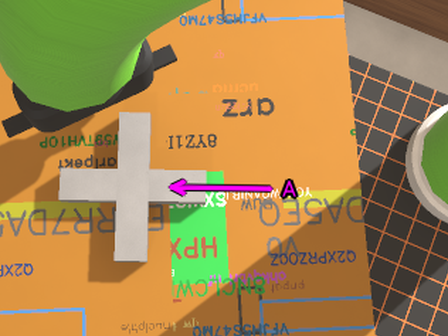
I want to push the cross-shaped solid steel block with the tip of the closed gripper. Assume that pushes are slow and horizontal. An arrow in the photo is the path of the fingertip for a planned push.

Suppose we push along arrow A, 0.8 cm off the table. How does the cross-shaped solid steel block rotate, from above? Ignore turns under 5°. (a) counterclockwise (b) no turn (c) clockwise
b
